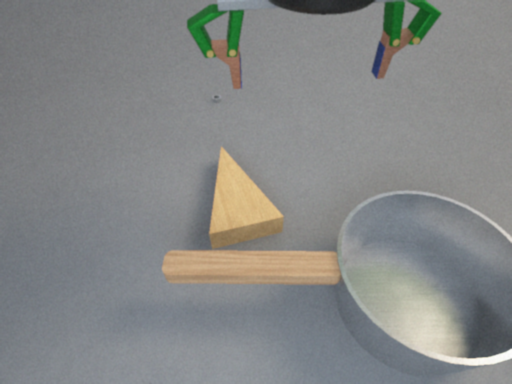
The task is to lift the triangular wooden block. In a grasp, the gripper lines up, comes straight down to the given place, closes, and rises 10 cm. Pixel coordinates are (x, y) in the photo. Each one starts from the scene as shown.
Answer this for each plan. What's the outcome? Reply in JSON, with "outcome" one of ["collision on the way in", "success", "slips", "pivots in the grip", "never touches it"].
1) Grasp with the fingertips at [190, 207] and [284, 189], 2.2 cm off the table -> {"outcome": "success"}
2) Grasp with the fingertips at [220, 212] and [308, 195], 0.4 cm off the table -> {"outcome": "collision on the way in"}
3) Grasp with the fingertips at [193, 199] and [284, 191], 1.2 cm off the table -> {"outcome": "success"}
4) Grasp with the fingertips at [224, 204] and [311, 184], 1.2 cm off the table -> {"outcome": "collision on the way in"}
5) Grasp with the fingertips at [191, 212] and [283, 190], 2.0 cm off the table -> {"outcome": "success"}
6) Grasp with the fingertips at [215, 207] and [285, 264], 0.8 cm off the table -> {"outcome": "collision on the way in"}
